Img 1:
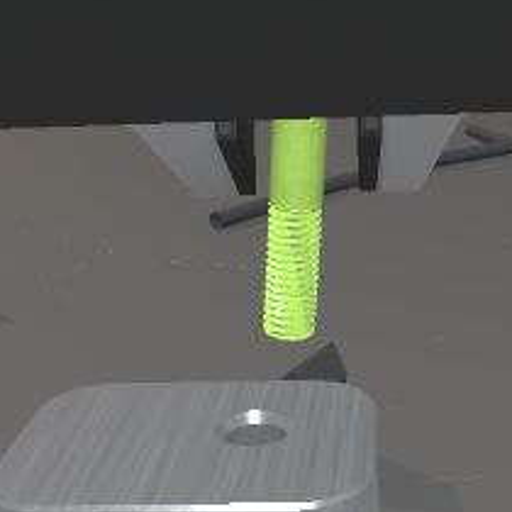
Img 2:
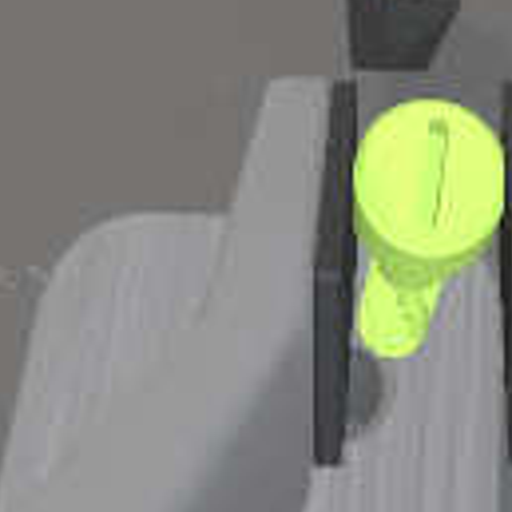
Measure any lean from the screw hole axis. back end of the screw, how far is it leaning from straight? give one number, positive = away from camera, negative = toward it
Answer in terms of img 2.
-5°

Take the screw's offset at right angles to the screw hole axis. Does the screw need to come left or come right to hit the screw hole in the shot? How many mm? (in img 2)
Left, 5 mm

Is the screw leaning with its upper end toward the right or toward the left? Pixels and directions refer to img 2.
Its upper end is leaning toward the right.

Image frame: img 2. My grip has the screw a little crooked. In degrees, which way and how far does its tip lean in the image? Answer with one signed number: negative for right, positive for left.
6°

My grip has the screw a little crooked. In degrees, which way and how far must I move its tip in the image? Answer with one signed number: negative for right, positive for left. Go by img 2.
-6°
